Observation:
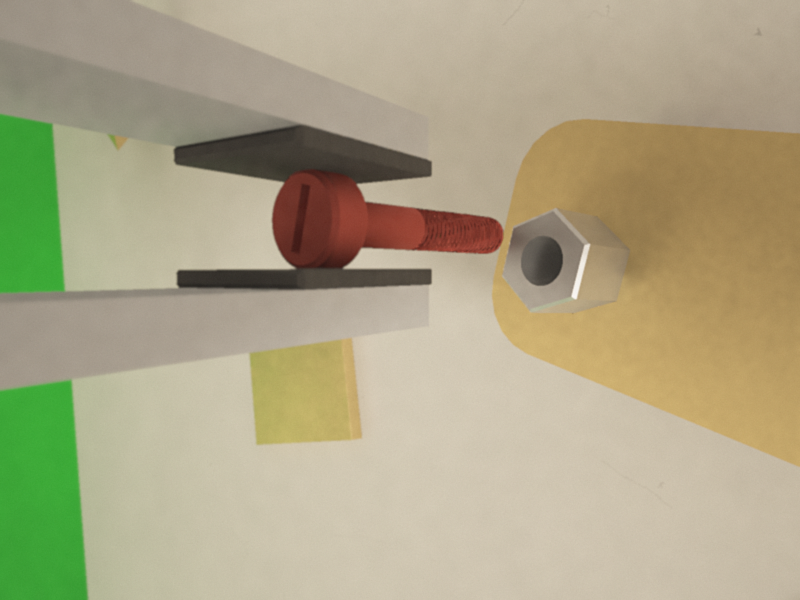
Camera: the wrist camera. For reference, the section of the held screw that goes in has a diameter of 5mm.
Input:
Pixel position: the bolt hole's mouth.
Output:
(541, 260)

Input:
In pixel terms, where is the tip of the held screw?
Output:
(488, 235)

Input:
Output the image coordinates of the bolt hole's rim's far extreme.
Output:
(521, 258)

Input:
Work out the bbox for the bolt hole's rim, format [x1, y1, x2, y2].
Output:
[520, 235, 563, 286]

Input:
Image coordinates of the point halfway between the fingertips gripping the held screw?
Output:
(373, 226)

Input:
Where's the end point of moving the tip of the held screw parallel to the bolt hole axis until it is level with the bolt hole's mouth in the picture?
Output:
(496, 236)

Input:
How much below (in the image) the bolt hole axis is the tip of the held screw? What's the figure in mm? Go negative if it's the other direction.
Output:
-2.4

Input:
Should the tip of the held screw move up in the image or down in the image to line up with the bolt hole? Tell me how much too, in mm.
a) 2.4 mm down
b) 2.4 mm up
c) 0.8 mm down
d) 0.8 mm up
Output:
a

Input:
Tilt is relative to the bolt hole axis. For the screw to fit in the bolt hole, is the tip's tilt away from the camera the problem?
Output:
Yes

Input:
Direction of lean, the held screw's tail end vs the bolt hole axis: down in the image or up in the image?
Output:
down

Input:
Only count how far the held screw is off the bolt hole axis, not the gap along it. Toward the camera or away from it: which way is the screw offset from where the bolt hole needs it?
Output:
Away

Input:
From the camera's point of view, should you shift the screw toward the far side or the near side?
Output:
The near side
